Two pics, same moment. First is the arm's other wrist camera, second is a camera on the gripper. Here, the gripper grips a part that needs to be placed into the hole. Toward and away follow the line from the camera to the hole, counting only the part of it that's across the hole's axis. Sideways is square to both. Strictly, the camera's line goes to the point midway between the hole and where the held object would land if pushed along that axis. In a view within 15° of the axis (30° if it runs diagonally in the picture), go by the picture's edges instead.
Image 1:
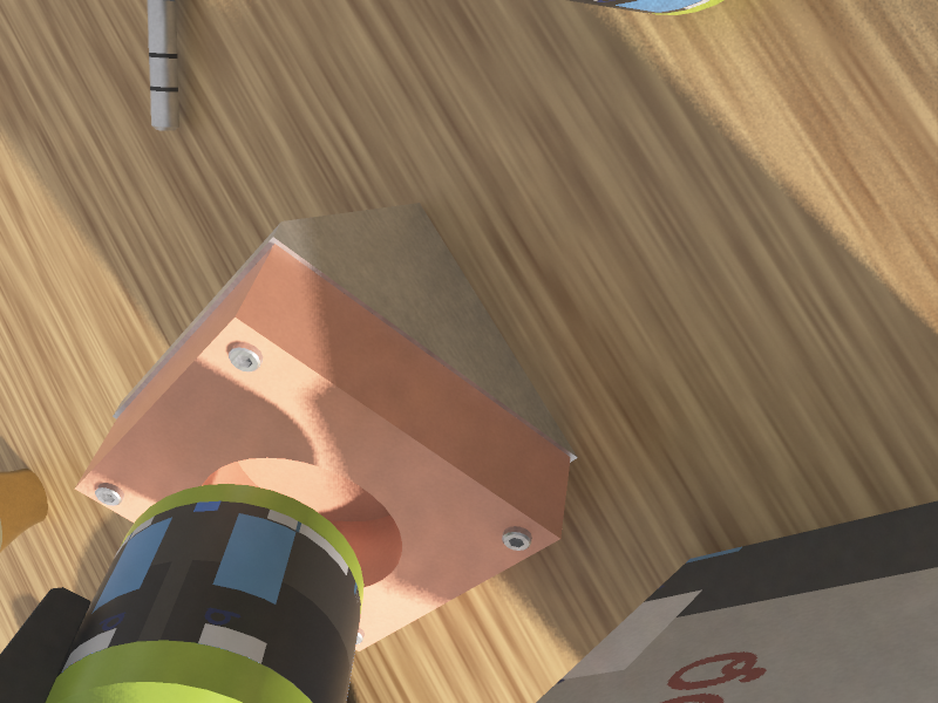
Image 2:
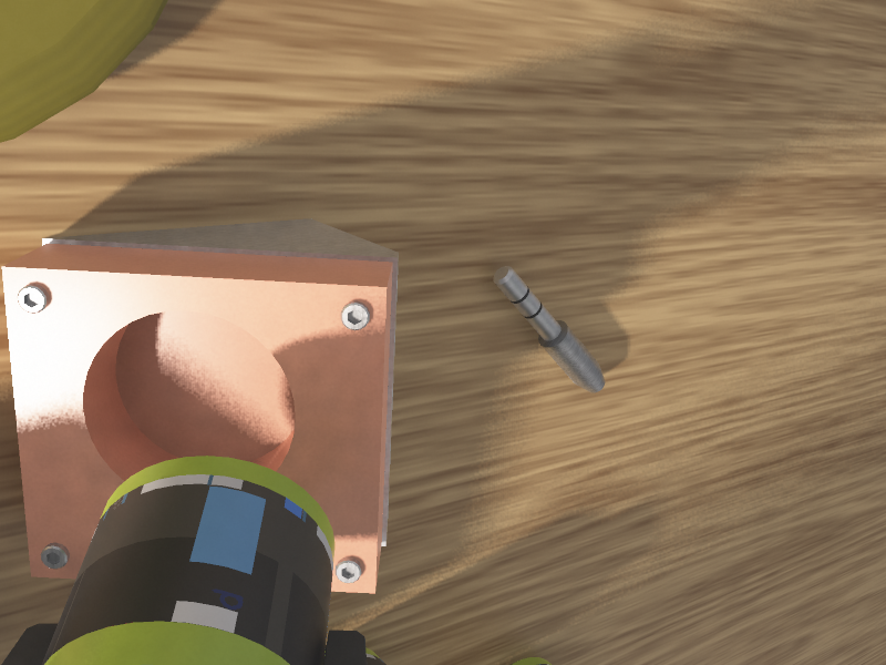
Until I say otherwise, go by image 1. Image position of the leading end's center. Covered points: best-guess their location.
(245, 573)
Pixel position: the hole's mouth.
(299, 529)
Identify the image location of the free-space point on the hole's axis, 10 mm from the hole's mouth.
(283, 572)
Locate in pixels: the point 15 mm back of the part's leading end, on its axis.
(222, 642)
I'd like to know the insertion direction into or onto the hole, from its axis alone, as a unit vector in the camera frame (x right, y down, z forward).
[0.17, -0.66, 0.73]
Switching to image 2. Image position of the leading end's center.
(221, 534)
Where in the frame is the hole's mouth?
(189, 412)
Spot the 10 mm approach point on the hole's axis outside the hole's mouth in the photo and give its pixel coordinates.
(174, 433)
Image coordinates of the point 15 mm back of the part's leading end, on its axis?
(204, 605)
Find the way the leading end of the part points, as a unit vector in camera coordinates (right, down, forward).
[-0.02, -0.55, 0.83]
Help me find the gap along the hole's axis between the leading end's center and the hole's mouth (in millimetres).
22
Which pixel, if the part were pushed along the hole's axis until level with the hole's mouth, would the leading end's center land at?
(247, 475)
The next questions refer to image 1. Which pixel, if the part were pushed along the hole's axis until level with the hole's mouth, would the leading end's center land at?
(286, 471)
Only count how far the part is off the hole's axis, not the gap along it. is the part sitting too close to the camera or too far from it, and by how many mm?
too close to the camera, 16 mm
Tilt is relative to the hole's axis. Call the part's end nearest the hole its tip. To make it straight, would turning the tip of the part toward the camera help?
Yes
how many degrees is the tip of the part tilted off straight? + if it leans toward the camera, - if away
-16°
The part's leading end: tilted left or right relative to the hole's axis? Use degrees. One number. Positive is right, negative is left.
-3
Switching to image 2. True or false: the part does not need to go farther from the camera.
True
